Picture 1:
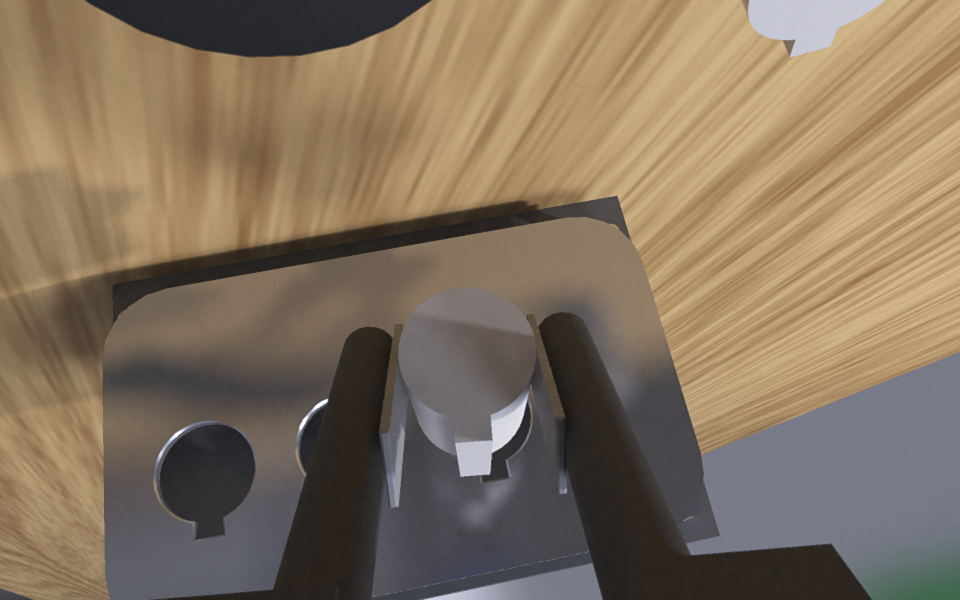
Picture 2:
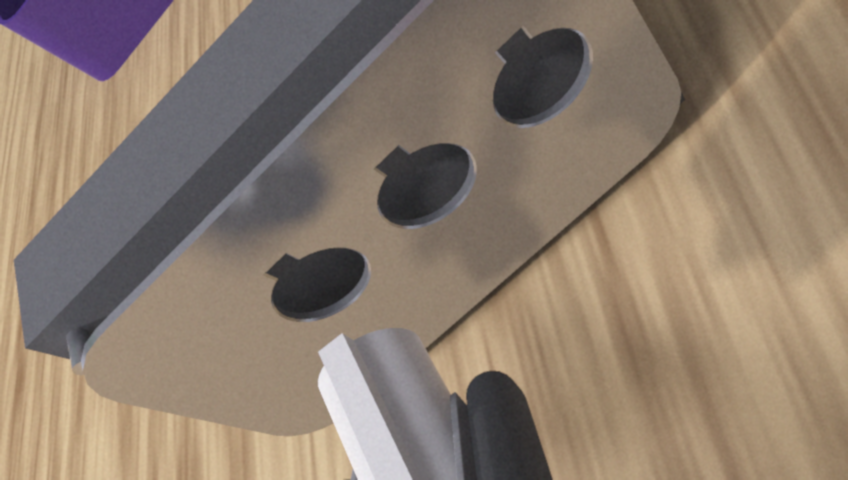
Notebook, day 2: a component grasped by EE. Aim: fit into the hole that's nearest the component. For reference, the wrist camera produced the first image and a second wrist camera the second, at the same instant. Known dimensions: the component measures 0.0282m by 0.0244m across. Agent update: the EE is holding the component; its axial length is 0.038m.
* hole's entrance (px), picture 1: (483, 416)
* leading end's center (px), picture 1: (469, 402)
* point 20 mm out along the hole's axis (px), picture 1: (483, 397)
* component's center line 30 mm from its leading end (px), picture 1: (467, 363)
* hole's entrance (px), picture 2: (322, 286)
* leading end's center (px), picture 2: (371, 365)
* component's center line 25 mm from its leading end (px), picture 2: (419, 463)
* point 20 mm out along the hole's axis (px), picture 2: (351, 347)
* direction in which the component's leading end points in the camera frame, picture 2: [-0.42, -0.67, 0.61]
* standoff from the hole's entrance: 29.1 mm
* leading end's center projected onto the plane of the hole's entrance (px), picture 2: (325, 273)
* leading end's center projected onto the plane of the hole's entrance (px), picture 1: (471, 429)

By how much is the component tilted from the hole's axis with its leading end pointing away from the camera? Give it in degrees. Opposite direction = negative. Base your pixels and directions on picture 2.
0

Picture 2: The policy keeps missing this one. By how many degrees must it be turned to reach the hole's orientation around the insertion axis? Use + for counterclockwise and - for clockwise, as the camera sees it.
7°

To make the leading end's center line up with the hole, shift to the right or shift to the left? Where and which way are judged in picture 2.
left

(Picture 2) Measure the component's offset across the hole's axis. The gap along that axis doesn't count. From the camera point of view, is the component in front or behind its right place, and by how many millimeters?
In front, 4.0 mm

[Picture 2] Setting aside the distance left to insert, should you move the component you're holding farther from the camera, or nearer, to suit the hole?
Farther
